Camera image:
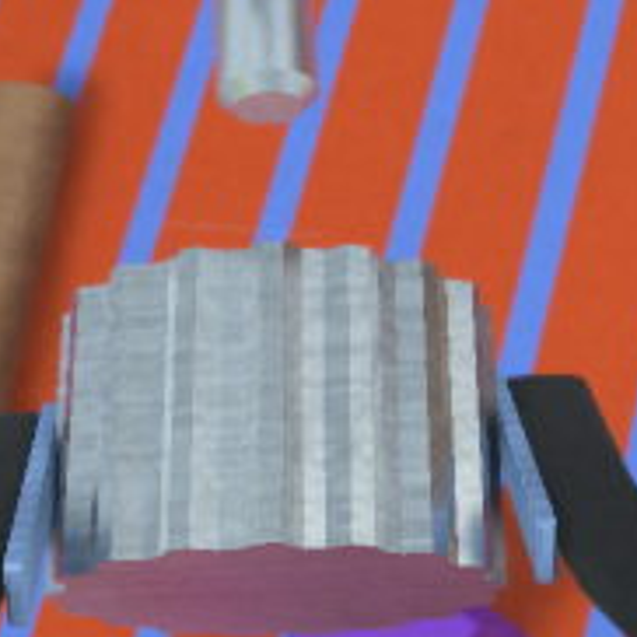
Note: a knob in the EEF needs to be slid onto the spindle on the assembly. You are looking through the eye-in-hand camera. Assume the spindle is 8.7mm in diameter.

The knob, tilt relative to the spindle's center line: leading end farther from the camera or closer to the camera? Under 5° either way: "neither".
neither
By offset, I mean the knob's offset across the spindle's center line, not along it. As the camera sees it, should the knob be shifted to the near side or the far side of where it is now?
the far side
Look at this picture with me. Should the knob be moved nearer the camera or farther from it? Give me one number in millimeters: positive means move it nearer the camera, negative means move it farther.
-4 mm
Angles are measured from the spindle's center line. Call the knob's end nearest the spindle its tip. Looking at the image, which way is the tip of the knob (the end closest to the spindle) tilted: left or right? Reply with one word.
right
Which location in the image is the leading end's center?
(279, 321)
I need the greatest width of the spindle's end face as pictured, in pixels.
72
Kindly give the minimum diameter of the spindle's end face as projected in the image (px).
33
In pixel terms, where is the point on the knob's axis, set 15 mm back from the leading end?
(278, 522)
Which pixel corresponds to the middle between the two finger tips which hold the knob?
(276, 412)
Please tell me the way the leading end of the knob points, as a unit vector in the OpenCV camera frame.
[-0.03, -0.87, 0.49]
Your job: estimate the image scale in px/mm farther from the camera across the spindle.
5.6
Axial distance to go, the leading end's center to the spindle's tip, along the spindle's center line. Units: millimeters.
20 mm
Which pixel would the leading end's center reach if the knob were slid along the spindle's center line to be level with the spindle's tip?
(266, 87)
